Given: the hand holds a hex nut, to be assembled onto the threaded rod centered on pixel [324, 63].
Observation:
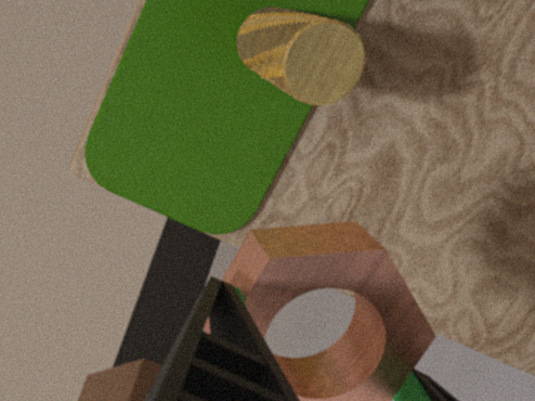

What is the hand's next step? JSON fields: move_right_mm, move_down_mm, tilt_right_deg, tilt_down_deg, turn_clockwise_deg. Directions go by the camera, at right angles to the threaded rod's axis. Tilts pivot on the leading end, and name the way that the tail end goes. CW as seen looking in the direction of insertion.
{"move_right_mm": 12.5, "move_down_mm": -29.7, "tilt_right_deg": -1, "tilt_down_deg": 0, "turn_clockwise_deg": 0}
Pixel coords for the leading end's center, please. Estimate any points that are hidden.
(300, 308)
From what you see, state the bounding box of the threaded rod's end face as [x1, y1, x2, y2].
[286, 22, 363, 103]
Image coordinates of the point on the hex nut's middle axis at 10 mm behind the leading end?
(317, 334)
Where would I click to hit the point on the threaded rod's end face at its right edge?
(363, 63)
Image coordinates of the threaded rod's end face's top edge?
(329, 22)
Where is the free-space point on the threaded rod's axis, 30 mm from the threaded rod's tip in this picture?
(373, 83)
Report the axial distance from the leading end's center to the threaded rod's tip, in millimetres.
49.8 mm
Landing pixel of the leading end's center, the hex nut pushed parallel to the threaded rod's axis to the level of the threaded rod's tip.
(244, 217)
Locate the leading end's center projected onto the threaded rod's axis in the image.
(418, 102)
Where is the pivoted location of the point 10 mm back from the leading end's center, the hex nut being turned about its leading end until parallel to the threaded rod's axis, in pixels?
(316, 335)
